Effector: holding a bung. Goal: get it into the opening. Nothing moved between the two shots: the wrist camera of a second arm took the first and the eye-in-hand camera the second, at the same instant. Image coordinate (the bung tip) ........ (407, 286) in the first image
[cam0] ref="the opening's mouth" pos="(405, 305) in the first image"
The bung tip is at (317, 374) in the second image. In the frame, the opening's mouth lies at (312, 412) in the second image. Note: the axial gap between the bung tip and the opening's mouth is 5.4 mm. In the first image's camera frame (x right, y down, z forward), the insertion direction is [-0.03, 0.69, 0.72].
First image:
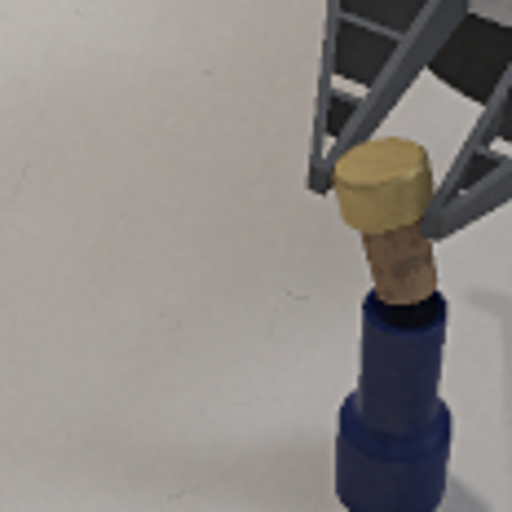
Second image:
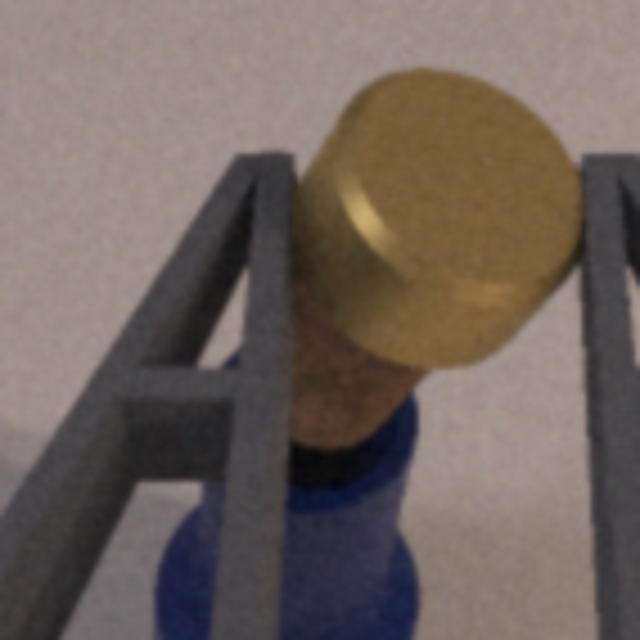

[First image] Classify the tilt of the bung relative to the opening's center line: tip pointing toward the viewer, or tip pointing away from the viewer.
Toward

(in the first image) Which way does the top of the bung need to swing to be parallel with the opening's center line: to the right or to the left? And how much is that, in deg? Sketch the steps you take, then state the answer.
Tip at (407, 286)
20 mm back along its center line: (387, 200)
If it were straight, that would be at (414, 206)
The difference has a component of 27.7 px to the left
At about 5.33 px/mm, that's 27.7 / 5.33 = 5.2 mm
Its top leans asin(5.2 / 20) = 15° that way, so its tip points to the right
Answer: Right, 15°
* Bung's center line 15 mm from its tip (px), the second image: (390, 278)
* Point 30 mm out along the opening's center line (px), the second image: (343, 186)
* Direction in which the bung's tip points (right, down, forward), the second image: [-0.40, 0.52, 0.75]
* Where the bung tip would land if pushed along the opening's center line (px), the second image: (312, 409)
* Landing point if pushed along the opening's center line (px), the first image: (405, 306)
